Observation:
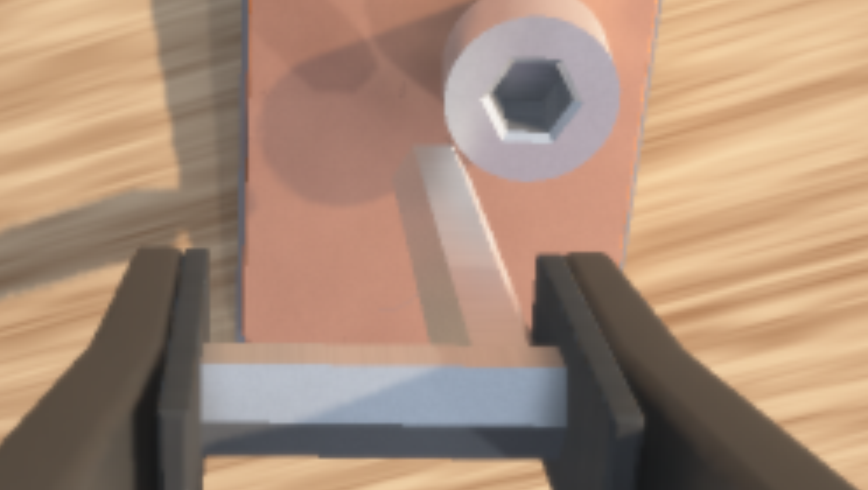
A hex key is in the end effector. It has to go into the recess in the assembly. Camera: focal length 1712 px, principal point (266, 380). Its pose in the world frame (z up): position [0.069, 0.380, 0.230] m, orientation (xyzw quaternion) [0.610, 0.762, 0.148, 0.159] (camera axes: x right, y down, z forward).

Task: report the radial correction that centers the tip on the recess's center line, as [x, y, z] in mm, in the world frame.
[-12.0, 9.9, 0.9]

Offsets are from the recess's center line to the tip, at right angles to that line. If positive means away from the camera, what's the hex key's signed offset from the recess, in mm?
+7.6 mm

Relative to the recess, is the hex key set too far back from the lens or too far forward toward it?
Too far back from the lens, 7.6 mm.

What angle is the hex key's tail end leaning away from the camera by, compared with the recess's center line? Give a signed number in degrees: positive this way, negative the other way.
-7

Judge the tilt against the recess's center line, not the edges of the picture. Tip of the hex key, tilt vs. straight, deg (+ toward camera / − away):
-7°

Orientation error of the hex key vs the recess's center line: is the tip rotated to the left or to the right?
Left

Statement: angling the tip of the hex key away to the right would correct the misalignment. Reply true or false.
true

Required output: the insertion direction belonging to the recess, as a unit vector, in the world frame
[-0.09, -0.02, -1.00]

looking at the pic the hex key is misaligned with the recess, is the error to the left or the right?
to the left

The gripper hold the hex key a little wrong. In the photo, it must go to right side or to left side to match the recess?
Right side

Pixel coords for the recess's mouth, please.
(531, 100)

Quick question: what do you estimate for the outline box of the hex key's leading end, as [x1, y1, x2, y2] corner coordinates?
[398, 148, 462, 205]

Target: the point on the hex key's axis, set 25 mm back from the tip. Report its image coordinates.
(448, 235)

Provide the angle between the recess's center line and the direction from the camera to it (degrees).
21

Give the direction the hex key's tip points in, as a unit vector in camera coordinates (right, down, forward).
[0.01, -0.38, 0.93]

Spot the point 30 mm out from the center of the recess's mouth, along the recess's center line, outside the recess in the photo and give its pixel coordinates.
(551, 199)

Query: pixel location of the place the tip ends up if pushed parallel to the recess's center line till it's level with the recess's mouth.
(430, 171)

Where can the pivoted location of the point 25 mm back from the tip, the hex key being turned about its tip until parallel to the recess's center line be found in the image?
(434, 264)
